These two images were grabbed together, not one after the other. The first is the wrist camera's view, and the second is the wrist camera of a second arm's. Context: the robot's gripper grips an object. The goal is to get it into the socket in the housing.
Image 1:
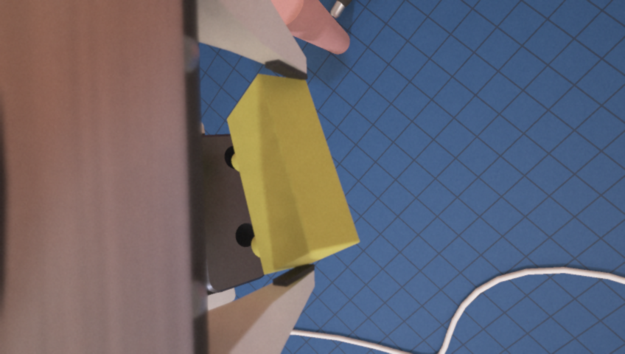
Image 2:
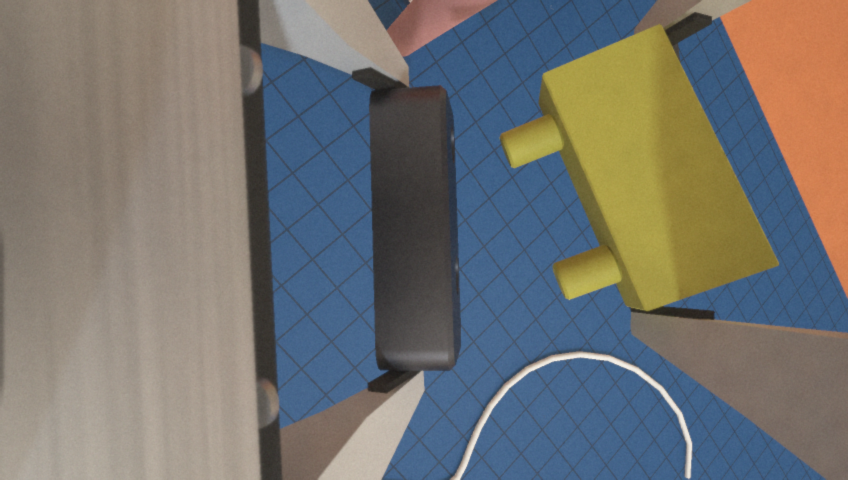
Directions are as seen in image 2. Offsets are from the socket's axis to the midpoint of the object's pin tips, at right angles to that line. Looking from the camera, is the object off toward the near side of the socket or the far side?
Near side
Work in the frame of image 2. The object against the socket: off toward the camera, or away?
toward the camera
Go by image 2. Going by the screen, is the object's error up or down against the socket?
The error is down on the screen.
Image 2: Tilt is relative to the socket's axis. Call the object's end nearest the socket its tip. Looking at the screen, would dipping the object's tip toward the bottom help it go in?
No
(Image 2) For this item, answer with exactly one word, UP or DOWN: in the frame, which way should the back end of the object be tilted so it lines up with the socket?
DOWN
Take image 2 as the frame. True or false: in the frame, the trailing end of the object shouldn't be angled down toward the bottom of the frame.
False
